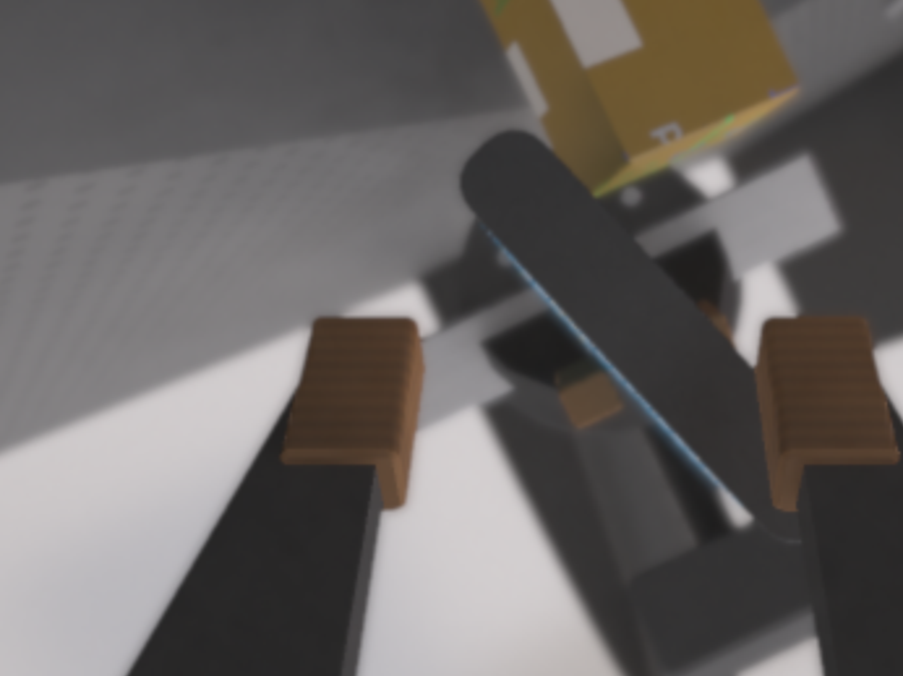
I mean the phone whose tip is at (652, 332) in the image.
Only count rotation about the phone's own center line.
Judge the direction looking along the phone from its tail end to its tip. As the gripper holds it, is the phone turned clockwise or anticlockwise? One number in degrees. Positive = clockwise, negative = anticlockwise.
17
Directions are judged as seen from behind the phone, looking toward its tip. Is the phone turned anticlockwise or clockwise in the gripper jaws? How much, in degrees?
clockwise, 17°
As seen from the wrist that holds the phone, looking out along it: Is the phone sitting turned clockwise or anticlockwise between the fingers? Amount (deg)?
clockwise, 17°
